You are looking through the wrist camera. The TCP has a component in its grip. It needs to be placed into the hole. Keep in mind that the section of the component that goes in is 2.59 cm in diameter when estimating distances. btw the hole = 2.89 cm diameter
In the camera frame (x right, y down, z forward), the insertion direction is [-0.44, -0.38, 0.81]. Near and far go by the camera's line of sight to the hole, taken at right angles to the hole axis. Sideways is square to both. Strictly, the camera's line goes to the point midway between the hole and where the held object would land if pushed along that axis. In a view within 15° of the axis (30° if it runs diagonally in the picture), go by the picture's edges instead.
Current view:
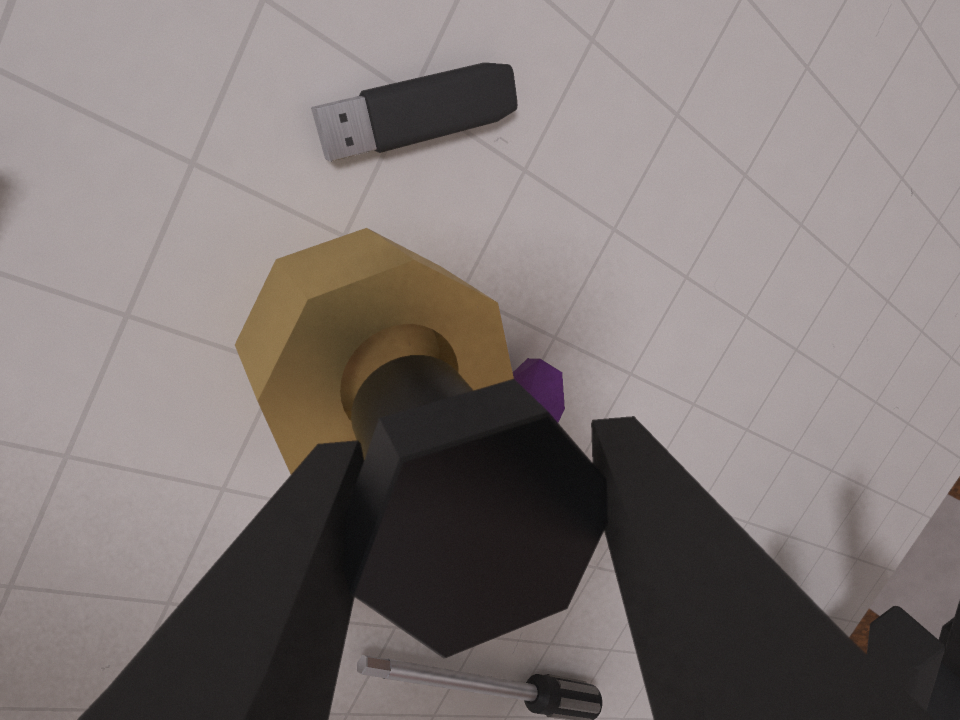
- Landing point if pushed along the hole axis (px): (392, 386)
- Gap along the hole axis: 11.1 mm
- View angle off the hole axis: 31.8°
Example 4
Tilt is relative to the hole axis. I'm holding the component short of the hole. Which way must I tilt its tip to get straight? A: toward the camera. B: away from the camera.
A
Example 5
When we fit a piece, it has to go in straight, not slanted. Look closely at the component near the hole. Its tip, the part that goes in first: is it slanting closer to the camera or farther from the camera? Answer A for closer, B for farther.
B
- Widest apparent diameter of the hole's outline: 125 px
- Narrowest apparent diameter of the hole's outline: 106 px
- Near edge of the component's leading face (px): (379, 372)
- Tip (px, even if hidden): (409, 407)
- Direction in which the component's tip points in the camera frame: [-0.35, -0.37, 0.86]
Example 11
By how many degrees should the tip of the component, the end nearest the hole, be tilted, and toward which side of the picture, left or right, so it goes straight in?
3.8° to the left
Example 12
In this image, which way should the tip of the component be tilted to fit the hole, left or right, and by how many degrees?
Left, 3.8 degrees
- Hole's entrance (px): (401, 383)
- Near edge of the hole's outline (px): (365, 340)
